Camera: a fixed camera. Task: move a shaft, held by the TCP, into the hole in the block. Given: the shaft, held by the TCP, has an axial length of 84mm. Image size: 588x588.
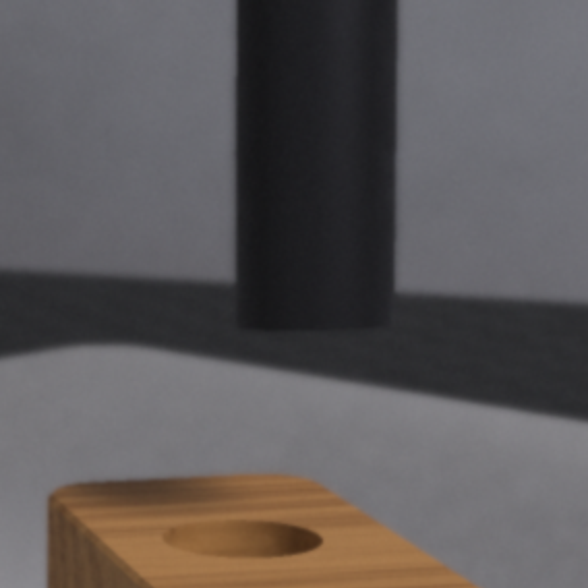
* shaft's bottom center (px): (314, 326)
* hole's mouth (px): (242, 538)
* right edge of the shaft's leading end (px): (394, 325)
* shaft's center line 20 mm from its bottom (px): (315, 136)
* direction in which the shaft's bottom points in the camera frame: [0.02, 0.99, 0.16]
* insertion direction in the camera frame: [0.02, 0.96, 0.27]
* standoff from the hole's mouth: 22.5 mm
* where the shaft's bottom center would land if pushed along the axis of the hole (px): (307, 530)
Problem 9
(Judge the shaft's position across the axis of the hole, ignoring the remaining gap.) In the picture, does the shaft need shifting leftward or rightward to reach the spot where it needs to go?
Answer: It needs shifting leftward.
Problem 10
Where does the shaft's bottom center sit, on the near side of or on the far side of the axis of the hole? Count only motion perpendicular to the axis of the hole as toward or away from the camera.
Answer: far side
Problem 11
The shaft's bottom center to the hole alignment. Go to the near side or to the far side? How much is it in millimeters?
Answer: 4.6 mm to the near side
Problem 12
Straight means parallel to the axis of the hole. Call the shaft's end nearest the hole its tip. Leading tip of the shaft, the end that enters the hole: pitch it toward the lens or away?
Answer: Away
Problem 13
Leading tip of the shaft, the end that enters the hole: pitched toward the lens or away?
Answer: Toward the lens
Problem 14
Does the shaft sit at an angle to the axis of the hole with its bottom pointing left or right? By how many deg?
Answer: 1.6° right
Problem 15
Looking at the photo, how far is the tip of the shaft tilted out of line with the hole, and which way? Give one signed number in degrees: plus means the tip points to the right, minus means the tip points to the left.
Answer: 1.6°
